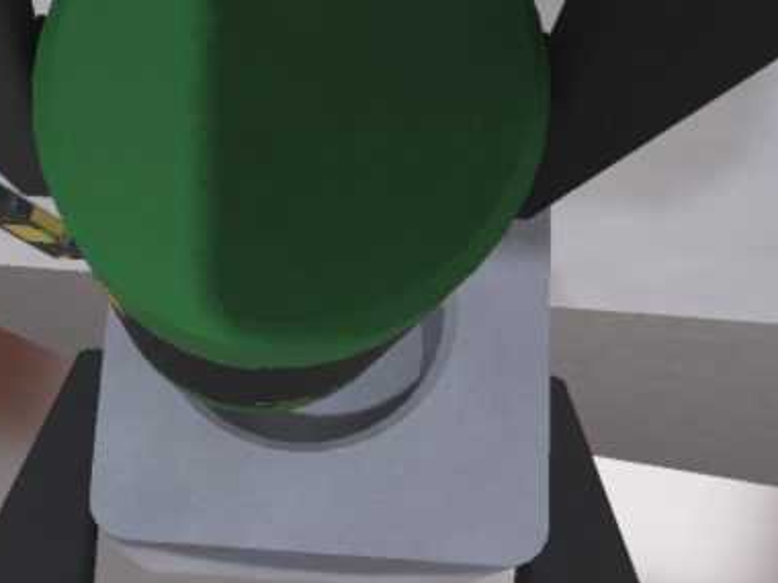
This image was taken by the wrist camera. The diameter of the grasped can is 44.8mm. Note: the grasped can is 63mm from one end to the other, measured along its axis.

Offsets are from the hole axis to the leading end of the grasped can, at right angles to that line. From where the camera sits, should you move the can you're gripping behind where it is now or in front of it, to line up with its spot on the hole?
Behind

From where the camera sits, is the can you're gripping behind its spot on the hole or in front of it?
In front

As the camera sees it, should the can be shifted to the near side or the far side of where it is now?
the far side

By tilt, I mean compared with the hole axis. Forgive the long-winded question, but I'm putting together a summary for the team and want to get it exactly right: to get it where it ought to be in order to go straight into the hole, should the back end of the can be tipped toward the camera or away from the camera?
Away

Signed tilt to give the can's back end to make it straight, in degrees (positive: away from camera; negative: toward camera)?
+10°

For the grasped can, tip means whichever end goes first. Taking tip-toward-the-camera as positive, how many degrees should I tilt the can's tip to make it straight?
10 degrees

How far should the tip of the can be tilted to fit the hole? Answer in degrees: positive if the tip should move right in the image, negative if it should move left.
+2°

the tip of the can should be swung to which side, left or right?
right

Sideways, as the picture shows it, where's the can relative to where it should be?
Too far left

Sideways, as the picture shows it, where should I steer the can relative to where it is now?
Further right

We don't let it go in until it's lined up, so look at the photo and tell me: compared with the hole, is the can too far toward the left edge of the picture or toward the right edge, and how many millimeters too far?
Toward the left edge, 7.6 mm
